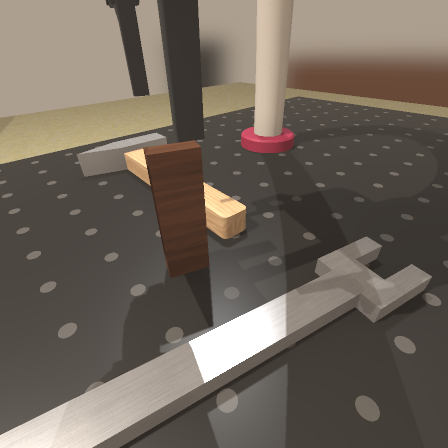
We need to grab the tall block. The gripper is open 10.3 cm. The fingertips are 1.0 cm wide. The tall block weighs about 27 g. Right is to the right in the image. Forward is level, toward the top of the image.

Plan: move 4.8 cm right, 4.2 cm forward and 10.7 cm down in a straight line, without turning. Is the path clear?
No
